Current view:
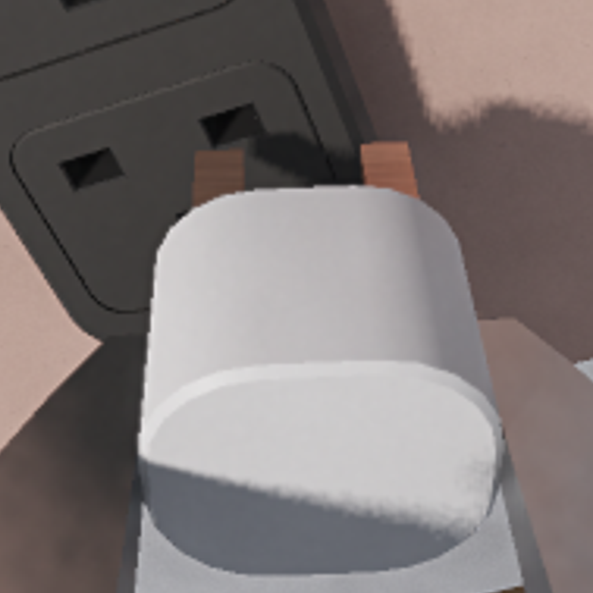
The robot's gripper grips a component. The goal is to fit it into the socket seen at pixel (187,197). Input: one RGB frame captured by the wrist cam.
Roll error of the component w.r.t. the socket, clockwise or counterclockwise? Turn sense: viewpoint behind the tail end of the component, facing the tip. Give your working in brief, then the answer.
Across its tip, its midline runs from [201, 215] to [404, 206]
Matched to the socket, that would run from [208, 238] to [400, 182]
So it's rolled about 18° clockwise
=> clockwise
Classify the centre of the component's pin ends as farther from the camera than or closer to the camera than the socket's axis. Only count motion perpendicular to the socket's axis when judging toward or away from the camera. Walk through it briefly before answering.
Tip at [303, 210], socket at [187, 197]
Gap along the axis ≈ 9.4 mm
Pushed straight in, it lands at [300, 169]
Its miss has a component of 27.6 px closer to the camera
Scale that way ≈ 5.34 px/mm
Offset = 27.6 / 5.34 = 5.2 mm
=> closer
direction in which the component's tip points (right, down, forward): [-0.02, -0.55, 0.84]
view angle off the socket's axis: 39°
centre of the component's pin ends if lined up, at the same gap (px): [184, 239]
